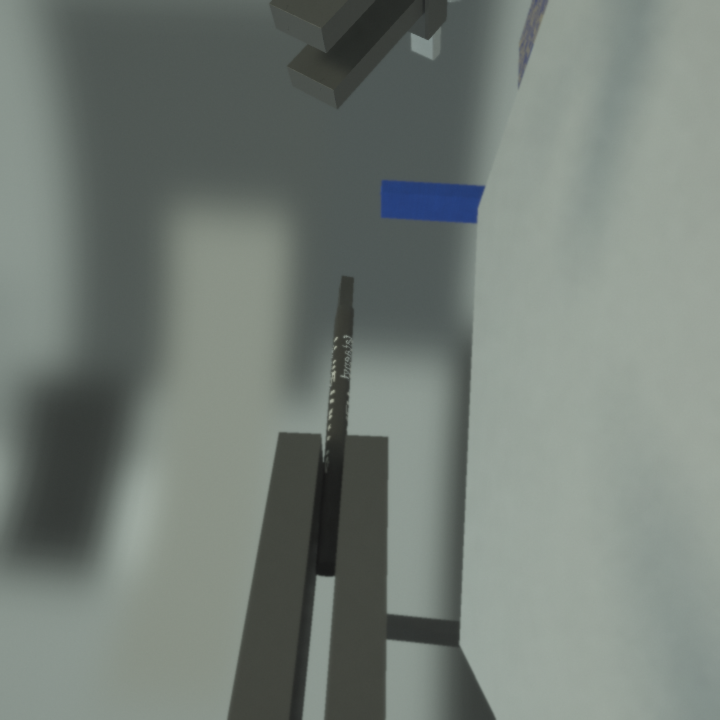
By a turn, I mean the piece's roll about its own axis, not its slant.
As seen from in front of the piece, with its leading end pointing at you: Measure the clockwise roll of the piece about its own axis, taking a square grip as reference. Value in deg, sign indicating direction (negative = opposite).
-10
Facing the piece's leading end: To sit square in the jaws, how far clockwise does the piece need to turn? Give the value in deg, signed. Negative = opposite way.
10
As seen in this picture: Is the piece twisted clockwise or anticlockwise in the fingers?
clockwise
